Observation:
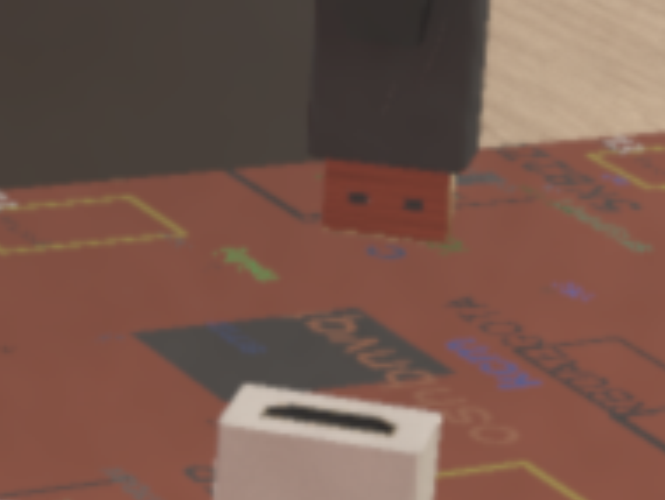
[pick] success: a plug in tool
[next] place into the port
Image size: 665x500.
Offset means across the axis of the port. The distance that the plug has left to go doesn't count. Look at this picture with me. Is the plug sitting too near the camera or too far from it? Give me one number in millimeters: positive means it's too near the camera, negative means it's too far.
-5 mm
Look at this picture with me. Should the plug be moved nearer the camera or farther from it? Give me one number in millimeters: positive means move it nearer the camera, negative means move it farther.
+5 mm
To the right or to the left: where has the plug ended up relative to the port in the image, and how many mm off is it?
To the right, 4 mm
